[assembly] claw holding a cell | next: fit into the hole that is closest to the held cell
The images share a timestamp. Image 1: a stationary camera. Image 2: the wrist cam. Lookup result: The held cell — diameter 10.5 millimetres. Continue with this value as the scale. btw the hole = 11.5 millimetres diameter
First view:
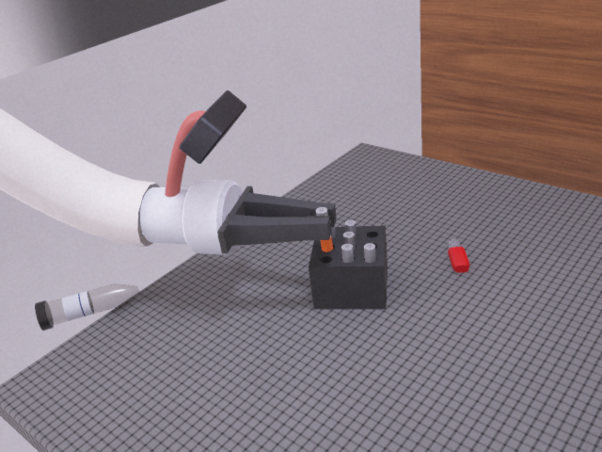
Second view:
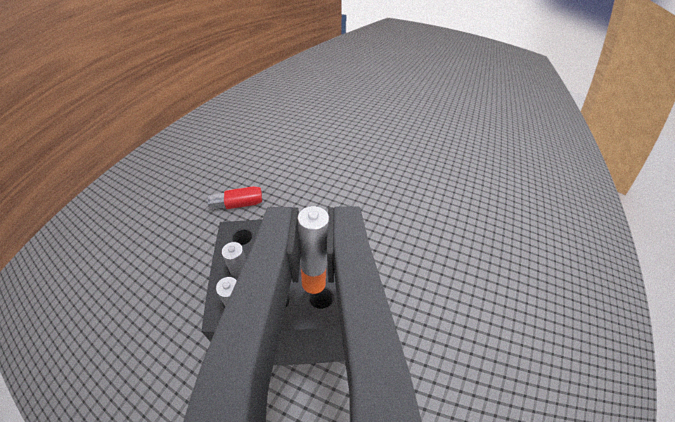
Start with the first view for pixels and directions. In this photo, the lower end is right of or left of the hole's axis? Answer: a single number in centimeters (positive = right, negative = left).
0.2
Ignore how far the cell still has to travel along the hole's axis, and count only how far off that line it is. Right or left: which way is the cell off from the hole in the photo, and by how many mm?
Right, 2 mm
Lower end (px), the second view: (313, 283)
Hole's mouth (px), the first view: (326, 259)
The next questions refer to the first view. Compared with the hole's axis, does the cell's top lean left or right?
Left
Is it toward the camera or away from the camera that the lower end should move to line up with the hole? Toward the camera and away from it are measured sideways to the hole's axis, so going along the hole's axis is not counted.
Toward
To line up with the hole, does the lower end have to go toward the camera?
Yes
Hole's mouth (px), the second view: (321, 297)
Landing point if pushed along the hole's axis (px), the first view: (328, 257)
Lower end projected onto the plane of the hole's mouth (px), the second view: (314, 295)
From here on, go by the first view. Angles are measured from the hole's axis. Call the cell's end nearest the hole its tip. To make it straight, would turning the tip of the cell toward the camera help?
Yes
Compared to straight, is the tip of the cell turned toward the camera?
No
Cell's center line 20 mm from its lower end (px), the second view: (313, 258)
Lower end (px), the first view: (327, 248)
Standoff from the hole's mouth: 1.0 cm
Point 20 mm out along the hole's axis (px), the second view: (319, 274)
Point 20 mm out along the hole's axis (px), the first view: (324, 241)
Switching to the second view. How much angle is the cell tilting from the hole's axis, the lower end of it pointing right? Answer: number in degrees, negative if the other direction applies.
-2
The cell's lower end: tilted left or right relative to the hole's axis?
Left
